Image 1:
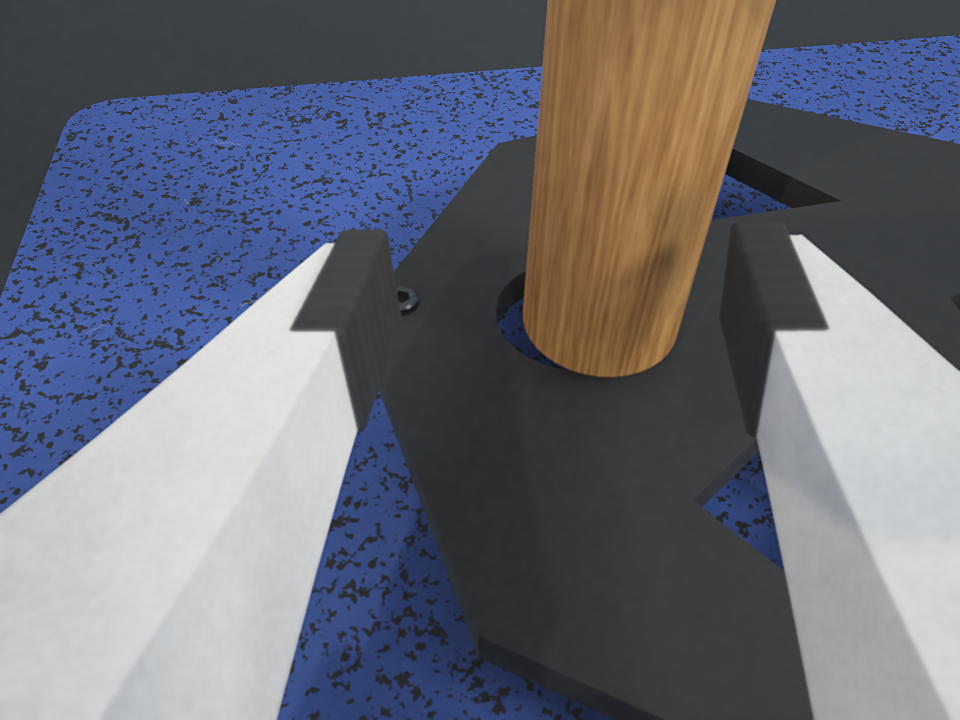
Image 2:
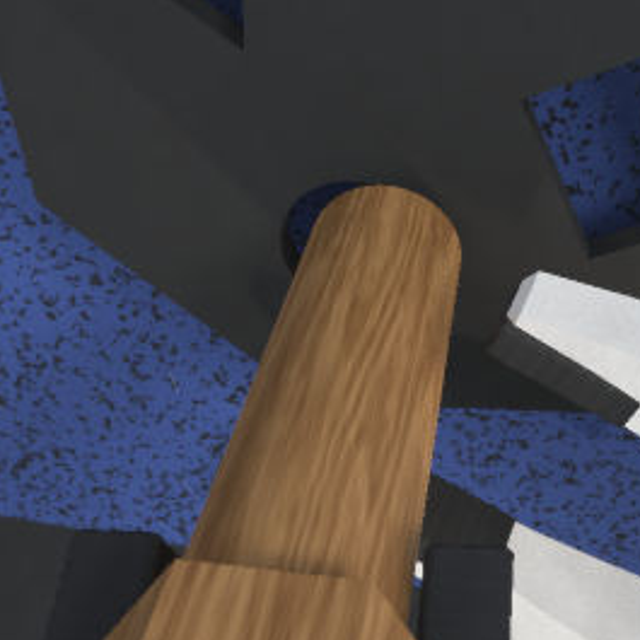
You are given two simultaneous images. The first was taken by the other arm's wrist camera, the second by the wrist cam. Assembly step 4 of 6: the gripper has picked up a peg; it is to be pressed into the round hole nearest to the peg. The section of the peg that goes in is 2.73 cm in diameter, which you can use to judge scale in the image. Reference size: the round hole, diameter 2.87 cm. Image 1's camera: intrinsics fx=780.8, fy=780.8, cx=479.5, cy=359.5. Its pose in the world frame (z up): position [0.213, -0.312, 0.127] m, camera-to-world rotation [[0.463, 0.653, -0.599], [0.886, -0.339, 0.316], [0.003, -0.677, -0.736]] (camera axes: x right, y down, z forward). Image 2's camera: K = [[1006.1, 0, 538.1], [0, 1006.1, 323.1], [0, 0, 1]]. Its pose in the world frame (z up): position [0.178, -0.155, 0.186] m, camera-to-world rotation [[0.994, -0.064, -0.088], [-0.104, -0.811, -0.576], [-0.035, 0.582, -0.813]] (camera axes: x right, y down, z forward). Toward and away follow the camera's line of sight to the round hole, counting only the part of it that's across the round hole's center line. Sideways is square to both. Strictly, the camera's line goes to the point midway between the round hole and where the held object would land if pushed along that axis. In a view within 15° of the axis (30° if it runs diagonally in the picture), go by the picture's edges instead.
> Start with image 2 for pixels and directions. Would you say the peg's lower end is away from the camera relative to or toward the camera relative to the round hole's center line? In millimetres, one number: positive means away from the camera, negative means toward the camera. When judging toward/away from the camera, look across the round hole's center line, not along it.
-3.9
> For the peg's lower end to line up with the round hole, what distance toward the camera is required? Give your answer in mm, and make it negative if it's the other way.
-3.9
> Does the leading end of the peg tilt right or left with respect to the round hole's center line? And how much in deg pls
left, 1°
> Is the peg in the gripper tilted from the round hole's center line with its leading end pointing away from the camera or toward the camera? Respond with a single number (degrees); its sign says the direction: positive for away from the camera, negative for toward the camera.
1
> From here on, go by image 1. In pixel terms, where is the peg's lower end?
[599, 318]
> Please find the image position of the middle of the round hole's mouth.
[573, 312]
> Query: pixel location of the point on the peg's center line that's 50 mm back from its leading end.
[649, 46]
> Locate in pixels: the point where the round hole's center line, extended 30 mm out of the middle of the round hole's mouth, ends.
[590, 174]
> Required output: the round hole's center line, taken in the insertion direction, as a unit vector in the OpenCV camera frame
[0.00, 0.68, 0.74]
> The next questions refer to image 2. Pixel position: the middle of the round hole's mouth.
[357, 250]
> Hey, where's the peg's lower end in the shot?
[386, 252]
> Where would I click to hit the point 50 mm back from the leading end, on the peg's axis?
[337, 434]
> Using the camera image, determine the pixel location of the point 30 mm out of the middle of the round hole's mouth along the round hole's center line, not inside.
[323, 346]
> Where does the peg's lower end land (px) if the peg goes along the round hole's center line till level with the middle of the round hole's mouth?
[389, 242]
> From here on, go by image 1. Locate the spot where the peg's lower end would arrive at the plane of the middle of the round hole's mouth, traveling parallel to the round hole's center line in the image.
[597, 332]
